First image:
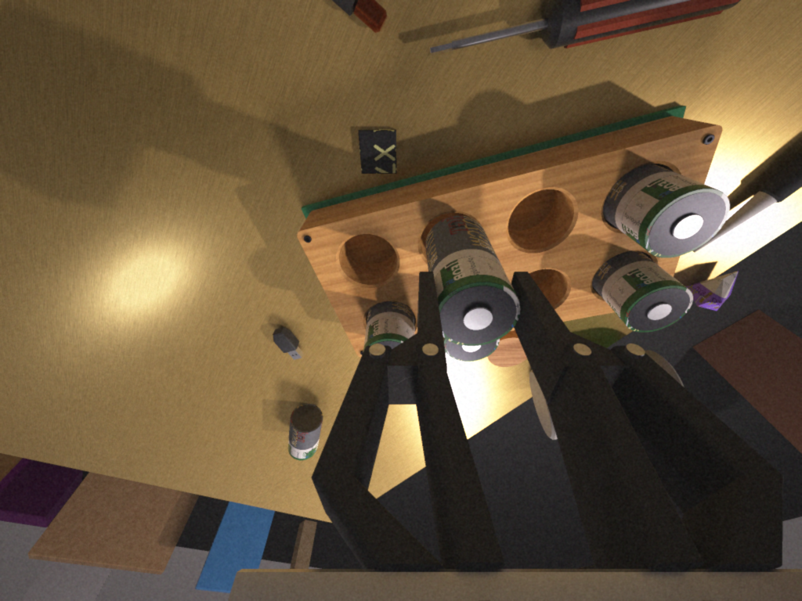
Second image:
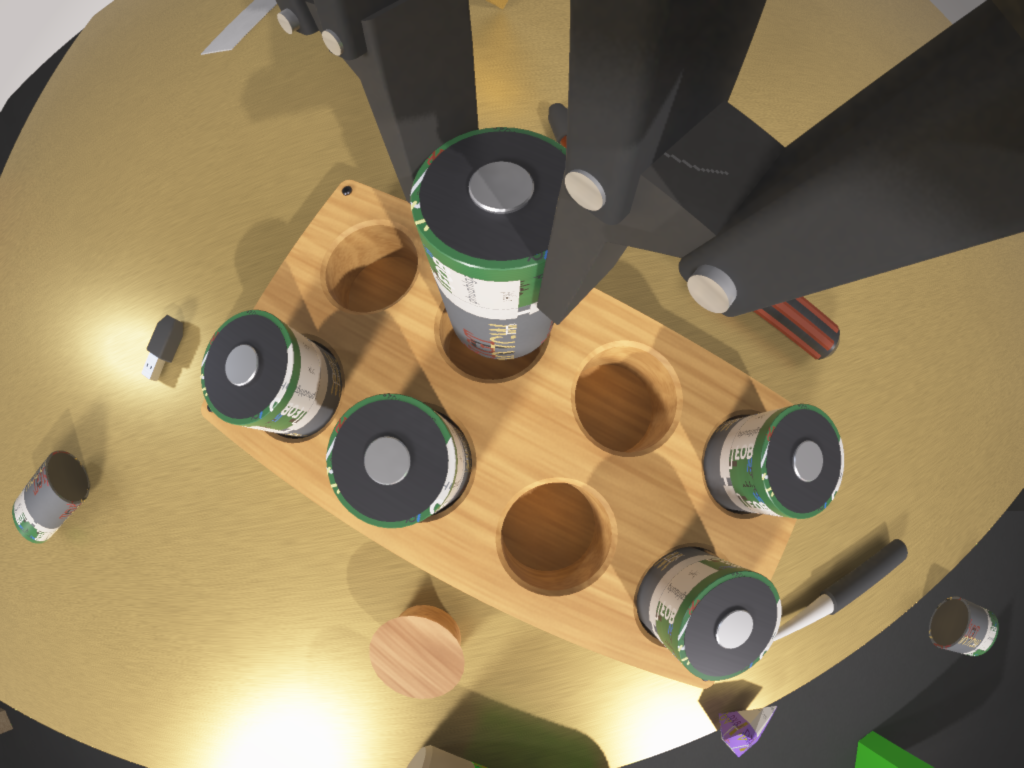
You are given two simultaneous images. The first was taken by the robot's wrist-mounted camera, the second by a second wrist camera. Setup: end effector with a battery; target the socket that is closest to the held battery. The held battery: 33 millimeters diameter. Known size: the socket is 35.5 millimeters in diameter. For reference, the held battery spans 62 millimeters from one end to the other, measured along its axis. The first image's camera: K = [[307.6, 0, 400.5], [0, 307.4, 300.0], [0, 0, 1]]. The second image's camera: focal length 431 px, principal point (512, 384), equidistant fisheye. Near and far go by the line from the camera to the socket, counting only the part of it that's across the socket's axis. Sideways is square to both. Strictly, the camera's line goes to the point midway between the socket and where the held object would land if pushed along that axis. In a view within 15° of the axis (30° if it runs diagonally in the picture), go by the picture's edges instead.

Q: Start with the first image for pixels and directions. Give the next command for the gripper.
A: Shift the battery 2.2 mm to the left and 3.7 mm further from the camera. Then push it straight in.
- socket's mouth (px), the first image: (451, 243)
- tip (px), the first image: (455, 244)
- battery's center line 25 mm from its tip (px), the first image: (462, 268)
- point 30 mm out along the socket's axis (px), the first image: (458, 270)
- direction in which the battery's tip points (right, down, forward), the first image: [0.00, -0.61, 0.79]
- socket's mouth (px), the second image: (492, 325)
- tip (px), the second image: (502, 308)
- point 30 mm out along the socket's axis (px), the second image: (489, 289)
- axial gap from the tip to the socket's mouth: 9.5 mm
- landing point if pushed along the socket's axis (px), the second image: (502, 318)
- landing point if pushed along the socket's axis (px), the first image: (453, 236)
